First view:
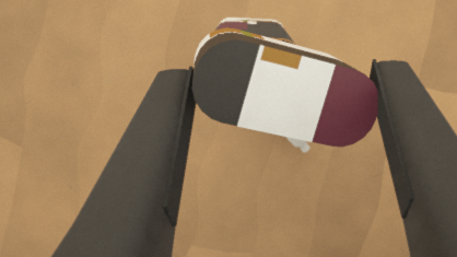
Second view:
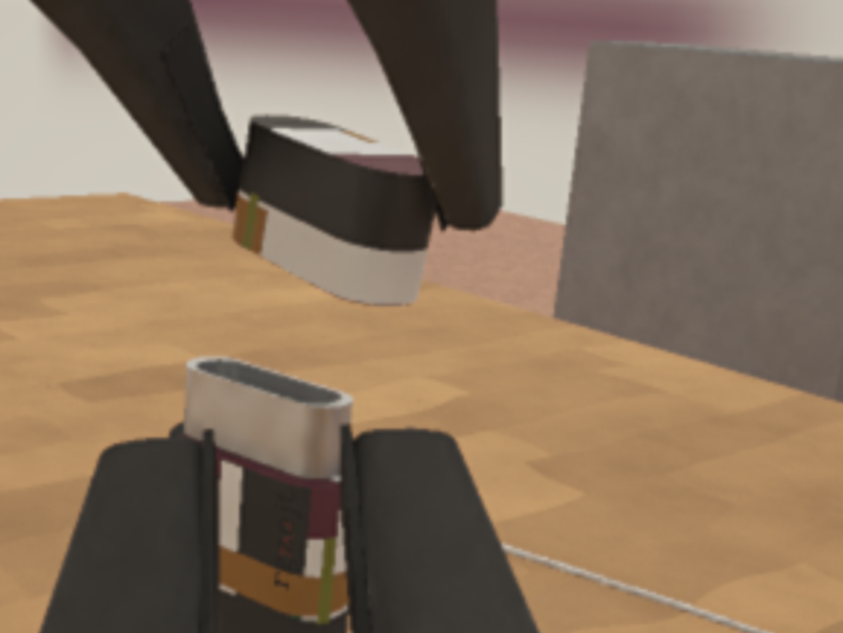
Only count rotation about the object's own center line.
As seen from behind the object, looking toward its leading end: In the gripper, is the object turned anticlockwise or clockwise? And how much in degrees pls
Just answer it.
clockwise, 18.8 deg
